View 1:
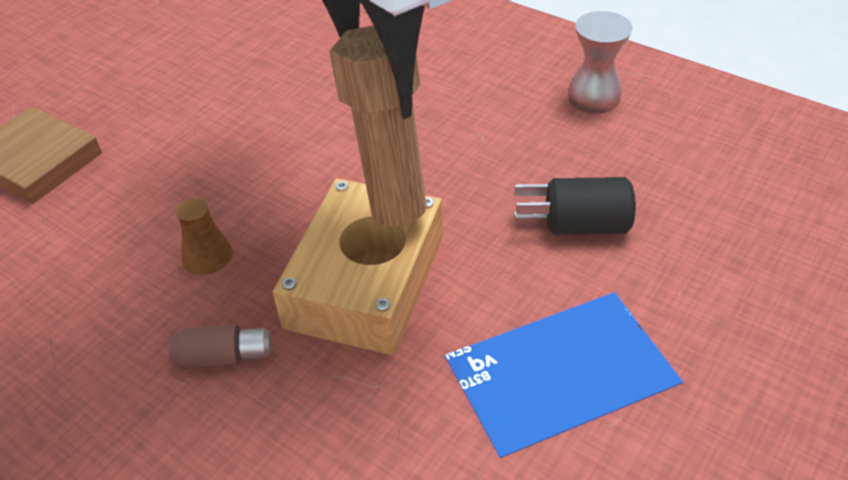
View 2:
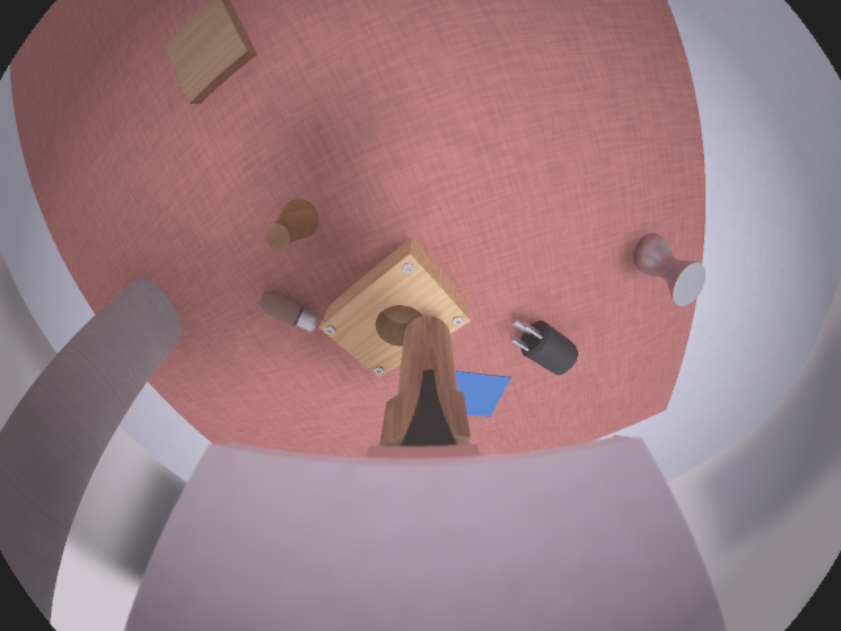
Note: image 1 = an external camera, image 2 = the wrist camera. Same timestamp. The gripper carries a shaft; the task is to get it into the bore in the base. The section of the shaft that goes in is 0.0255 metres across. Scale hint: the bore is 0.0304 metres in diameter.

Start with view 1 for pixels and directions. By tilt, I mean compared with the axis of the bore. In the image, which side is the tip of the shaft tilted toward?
Right

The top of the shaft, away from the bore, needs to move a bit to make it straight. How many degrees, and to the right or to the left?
3.7° to the right

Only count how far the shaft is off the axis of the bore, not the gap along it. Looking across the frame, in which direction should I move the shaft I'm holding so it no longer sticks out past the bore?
To the left.

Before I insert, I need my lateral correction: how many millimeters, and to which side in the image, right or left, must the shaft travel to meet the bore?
13.1 mm, left

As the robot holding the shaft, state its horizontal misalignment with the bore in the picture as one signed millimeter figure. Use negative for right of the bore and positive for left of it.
-13.1 mm

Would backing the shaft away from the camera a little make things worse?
Yes

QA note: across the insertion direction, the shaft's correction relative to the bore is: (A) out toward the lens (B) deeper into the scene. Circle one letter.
A

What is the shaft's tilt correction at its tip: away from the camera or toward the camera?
The tip needs 7.3° away from the camera.

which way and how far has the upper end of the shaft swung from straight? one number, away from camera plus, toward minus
+7.3°
